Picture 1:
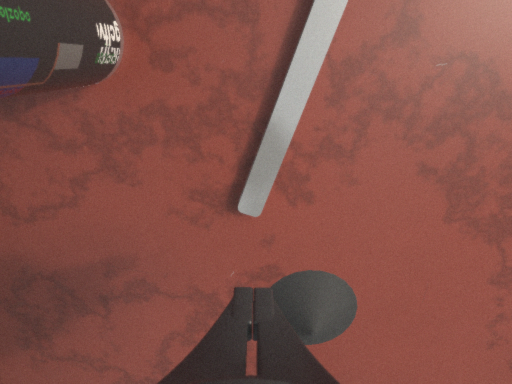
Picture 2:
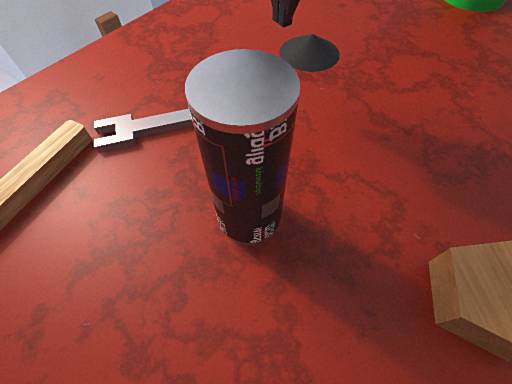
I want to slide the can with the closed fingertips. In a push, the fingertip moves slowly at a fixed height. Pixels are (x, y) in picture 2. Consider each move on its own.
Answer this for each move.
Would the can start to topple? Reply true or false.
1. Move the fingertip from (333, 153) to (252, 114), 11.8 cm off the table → true
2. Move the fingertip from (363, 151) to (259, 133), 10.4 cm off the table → true
